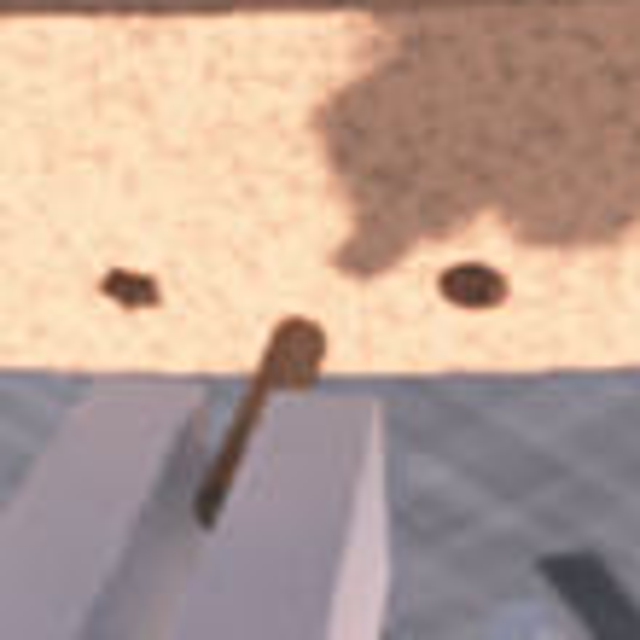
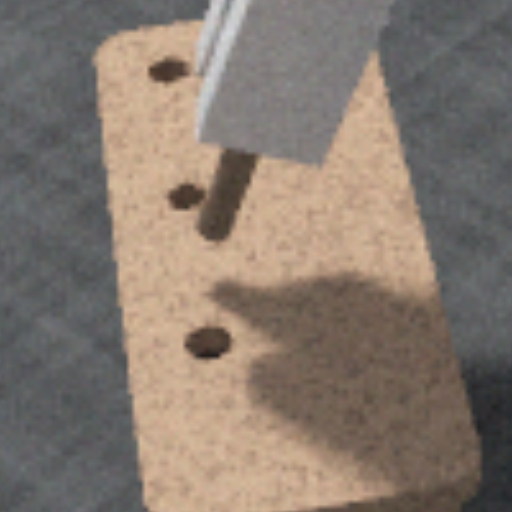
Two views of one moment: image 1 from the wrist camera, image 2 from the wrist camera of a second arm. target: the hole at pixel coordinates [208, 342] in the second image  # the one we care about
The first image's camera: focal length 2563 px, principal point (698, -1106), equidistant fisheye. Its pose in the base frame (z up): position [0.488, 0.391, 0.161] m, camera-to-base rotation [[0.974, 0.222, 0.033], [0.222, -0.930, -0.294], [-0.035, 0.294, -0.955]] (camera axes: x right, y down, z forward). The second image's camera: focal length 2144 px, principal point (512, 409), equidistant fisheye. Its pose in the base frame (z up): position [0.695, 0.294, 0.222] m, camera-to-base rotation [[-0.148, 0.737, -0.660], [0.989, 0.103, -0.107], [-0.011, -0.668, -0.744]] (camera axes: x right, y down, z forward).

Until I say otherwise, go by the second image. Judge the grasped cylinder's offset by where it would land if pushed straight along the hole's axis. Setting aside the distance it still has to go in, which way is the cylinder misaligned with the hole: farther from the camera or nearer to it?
Farther
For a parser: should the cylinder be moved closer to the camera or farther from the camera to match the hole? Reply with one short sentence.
It should be moved closer to the camera.
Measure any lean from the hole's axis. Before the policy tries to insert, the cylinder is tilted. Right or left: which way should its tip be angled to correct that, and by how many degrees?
Right, 22 degrees
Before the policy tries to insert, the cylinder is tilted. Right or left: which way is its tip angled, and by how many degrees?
Left, 22 degrees
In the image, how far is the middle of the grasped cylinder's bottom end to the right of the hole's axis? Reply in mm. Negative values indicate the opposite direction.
2.8
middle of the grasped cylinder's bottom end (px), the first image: (300, 338)
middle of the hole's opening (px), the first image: (474, 286)
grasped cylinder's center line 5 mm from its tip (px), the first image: (289, 365)
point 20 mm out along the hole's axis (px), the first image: (448, 465)
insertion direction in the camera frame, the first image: [0.03, -0.29, 0.96]
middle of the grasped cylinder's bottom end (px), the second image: (211, 231)
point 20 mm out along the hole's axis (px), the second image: (191, 236)
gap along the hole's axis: 8.3 mm
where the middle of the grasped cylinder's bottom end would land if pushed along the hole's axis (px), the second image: (218, 273)
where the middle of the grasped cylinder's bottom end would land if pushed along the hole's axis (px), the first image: (315, 268)
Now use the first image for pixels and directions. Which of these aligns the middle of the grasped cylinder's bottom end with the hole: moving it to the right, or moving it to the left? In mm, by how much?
right, 13.4 mm
